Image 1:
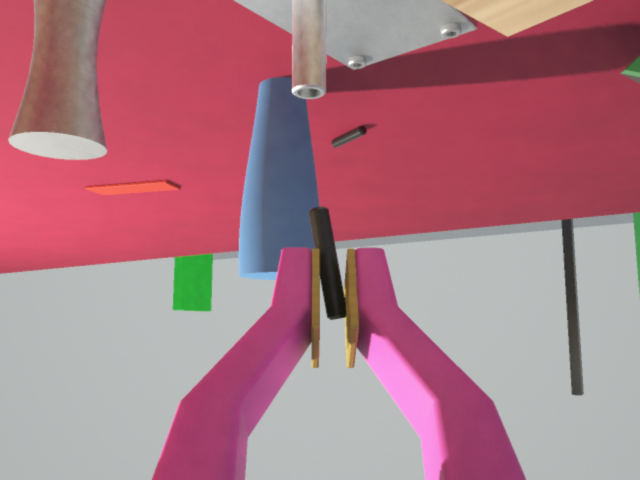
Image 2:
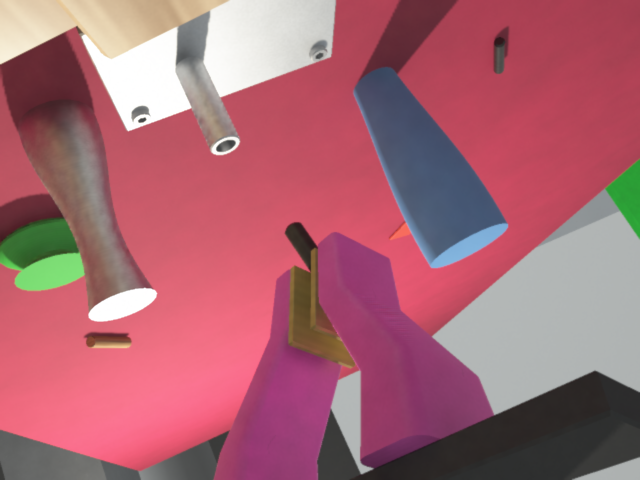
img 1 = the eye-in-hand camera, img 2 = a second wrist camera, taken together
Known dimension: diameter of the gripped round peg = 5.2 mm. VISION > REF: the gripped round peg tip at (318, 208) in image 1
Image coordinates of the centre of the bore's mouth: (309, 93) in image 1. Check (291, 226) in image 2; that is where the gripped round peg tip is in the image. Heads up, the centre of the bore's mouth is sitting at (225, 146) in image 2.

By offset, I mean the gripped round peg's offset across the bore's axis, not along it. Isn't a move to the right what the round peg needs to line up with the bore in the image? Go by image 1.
No

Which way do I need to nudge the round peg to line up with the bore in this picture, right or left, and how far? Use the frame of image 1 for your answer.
Left, 2.4 mm

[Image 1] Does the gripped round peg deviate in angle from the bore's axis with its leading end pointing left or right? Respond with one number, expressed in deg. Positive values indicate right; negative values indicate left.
-10

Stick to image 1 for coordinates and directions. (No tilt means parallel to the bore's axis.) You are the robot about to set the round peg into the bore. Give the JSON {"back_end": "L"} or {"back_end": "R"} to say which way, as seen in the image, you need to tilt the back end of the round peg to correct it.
{"back_end": "L"}

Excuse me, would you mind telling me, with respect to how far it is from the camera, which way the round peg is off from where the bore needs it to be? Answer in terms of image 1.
Too far from the camera

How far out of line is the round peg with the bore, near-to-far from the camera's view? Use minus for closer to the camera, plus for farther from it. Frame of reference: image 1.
+7.1 mm

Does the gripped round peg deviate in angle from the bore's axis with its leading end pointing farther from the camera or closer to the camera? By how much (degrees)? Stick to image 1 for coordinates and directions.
0°

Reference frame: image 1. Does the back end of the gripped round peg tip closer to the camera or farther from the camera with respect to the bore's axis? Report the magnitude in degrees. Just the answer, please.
0°
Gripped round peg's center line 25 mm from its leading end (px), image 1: (335, 307)
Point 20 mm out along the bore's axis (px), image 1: (308, 172)
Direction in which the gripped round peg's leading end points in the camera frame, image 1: [-0.17, -0.97, 0.15]
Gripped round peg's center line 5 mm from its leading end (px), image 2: (301, 241)
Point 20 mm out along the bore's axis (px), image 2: (255, 208)
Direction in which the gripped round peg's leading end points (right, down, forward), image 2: [-0.52, -0.75, 0.41]
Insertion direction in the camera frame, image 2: [-0.42, -0.85, 0.31]
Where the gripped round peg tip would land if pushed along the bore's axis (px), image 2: (250, 141)
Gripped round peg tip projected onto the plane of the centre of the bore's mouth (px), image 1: (318, 103)

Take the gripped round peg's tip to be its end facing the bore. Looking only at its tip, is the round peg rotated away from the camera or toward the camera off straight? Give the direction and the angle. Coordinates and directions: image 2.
Away from the camera, 7°

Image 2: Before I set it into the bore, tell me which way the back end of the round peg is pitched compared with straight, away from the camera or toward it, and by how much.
Toward the camera by 7°
